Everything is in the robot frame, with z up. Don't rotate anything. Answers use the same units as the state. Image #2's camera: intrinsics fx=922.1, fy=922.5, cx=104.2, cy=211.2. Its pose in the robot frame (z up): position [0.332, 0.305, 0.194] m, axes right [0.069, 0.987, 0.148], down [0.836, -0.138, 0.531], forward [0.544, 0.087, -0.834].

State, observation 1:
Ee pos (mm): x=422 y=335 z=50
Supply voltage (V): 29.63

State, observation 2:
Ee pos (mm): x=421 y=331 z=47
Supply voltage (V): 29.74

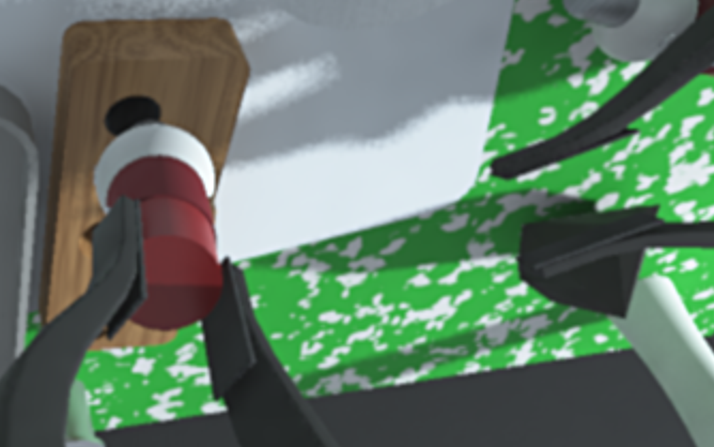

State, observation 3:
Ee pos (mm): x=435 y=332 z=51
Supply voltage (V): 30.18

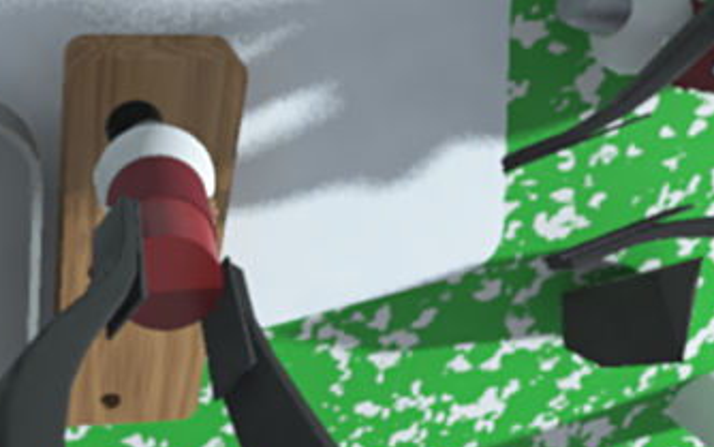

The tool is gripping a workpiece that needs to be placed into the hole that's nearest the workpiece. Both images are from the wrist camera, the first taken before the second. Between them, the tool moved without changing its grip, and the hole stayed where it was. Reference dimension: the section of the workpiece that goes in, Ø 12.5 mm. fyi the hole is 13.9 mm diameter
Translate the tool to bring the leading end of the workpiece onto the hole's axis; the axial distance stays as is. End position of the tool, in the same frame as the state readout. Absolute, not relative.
x=435 y=330 z=51
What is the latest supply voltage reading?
30.18 V
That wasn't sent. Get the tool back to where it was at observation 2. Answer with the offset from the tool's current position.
x=-14 y=-1 z=-4
